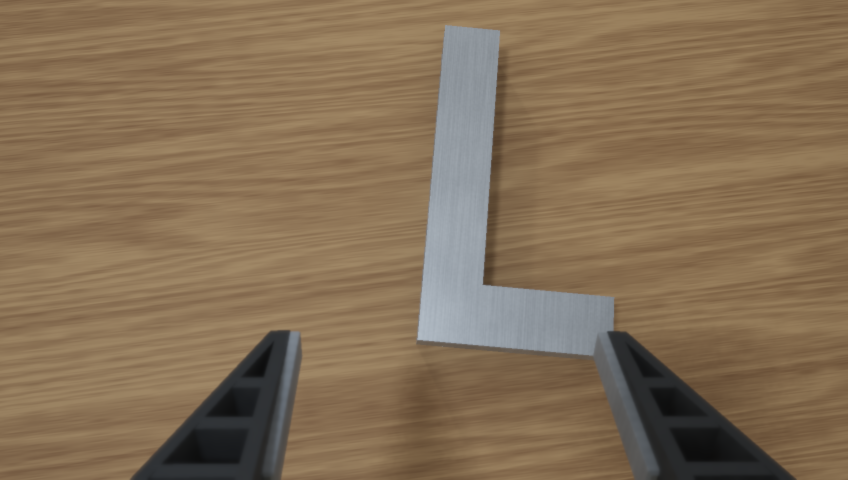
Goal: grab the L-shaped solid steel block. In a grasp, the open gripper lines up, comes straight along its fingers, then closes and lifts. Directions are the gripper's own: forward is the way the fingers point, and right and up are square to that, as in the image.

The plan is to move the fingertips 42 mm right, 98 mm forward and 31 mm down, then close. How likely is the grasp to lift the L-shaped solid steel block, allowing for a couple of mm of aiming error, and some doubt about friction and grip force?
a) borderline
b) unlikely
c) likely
b

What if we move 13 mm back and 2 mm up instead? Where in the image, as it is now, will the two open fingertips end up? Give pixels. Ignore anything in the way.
[292, 380] and [613, 380]

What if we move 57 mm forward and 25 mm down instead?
[331, 277] and [534, 278]

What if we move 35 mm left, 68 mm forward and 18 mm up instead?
[188, 115] and [408, 118]

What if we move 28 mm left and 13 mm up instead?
[140, 286] and [454, 287]

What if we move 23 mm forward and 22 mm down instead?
[319, 350] and [558, 351]

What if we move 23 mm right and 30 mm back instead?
[426, 472] and [782, 470]

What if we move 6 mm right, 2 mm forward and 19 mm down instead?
[337, 409] and [606, 409]

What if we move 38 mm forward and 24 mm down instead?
[325, 316] and [546, 317]
